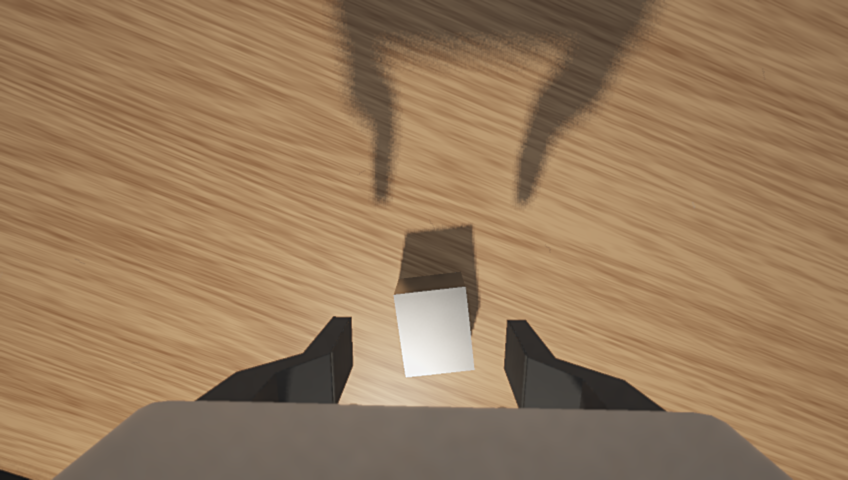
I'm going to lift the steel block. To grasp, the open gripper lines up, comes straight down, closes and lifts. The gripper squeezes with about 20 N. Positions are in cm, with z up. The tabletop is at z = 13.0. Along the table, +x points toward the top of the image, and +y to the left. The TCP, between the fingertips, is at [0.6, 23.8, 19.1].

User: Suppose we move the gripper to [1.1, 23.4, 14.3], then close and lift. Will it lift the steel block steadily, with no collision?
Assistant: Yes.
